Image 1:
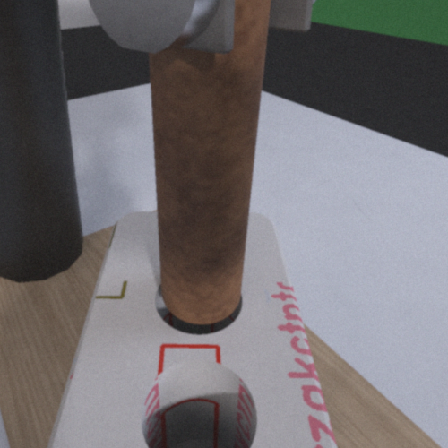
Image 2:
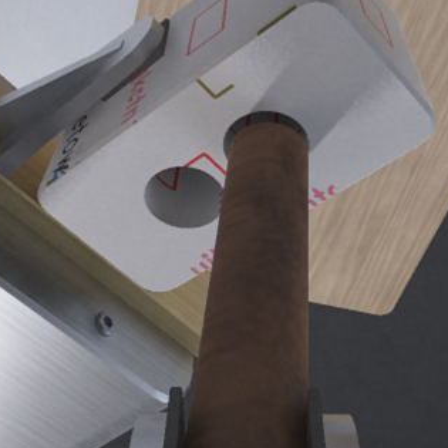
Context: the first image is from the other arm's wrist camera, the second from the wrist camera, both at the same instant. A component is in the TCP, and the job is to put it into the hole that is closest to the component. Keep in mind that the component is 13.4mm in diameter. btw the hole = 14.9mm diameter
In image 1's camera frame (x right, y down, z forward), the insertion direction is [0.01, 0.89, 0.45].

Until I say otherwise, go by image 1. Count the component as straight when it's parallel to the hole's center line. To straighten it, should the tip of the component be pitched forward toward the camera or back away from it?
The tip should be pitched forward toward the camera.
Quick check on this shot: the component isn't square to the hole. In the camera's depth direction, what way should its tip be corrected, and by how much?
Toward the camera, 5°
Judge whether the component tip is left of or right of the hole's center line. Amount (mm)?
0.4 mm right
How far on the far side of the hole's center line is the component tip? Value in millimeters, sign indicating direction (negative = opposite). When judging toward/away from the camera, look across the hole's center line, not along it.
0.4
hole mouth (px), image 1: [198, 297]
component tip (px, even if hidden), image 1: [200, 293]
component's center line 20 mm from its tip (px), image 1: [203, 201]
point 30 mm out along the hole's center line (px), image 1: [199, 138]
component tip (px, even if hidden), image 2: [269, 148]
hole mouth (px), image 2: [266, 146]
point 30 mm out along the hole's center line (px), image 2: [266, 293]
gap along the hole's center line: 0.6 mm
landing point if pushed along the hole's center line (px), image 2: [269, 146]
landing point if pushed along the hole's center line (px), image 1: [200, 296]
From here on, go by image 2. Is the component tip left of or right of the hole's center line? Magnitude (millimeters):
0.5 mm right
